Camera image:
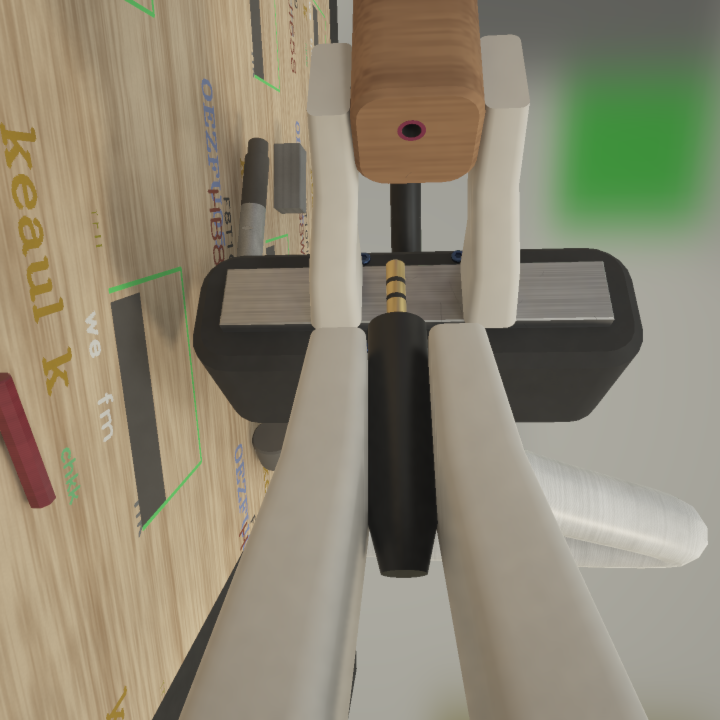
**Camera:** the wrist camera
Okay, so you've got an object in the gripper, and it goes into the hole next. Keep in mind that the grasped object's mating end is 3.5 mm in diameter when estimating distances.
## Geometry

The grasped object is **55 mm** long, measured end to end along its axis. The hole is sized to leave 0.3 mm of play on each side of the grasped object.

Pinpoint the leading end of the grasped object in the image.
[395, 263]

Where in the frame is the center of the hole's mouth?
[411, 130]

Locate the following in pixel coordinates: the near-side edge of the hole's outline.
[411, 123]

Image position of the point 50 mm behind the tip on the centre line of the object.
[403, 540]

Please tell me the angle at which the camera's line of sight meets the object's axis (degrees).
52°

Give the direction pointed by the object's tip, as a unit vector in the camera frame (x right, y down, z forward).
[0.01, -0.87, 0.49]

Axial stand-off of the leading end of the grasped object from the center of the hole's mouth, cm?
3.3 cm

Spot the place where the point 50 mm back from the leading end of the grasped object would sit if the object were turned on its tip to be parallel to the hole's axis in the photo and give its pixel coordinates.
[396, 547]

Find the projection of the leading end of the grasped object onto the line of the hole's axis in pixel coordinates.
[414, 269]

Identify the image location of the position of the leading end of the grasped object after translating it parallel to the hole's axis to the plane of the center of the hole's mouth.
[394, 122]

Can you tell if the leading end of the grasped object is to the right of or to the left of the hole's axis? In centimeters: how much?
left, 0.4 cm

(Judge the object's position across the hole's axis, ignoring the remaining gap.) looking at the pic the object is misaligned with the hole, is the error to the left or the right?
to the left

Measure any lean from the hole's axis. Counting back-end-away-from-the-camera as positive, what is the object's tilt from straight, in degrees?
-9 degrees

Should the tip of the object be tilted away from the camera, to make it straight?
No

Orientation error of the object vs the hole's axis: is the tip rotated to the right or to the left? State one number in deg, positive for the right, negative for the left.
-1

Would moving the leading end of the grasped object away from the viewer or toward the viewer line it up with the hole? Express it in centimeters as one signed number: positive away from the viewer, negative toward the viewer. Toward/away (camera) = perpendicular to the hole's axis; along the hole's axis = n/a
0.2

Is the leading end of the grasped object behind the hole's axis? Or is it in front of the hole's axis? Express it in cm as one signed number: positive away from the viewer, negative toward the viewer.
-0.2
